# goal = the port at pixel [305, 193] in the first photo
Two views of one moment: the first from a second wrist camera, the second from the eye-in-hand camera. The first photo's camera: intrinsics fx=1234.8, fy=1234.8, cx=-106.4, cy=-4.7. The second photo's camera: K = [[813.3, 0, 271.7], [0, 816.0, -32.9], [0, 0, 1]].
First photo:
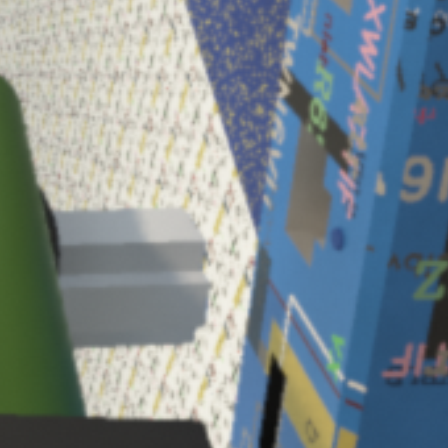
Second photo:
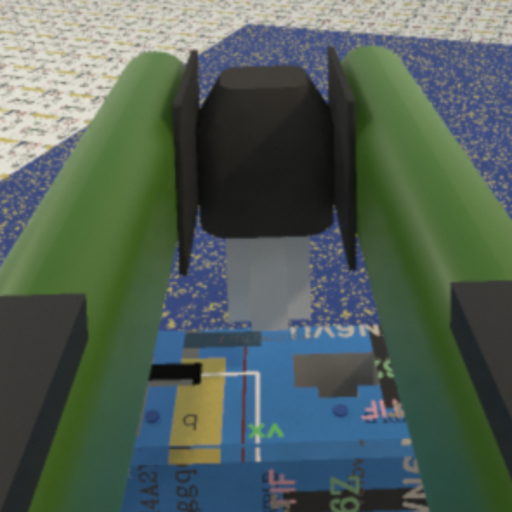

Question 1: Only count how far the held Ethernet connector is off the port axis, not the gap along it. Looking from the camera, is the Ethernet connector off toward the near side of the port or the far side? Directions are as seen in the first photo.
Far side
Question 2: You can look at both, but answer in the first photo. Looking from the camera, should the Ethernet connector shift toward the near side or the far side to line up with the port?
Near side
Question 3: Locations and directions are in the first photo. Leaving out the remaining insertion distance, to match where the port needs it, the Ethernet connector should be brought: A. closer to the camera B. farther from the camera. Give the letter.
A
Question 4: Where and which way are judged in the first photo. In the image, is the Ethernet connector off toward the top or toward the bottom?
Bottom
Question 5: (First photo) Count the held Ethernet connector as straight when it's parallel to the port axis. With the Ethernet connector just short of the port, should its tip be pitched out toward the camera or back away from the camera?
Out toward the camera
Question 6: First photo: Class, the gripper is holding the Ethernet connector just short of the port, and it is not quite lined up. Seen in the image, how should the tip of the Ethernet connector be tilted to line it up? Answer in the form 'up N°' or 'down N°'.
down 2°
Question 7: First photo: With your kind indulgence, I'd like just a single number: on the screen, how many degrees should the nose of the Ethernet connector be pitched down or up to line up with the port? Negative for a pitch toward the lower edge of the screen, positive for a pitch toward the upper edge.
-2°
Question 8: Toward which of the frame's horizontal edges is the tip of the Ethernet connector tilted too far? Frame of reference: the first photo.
Toward the top edge
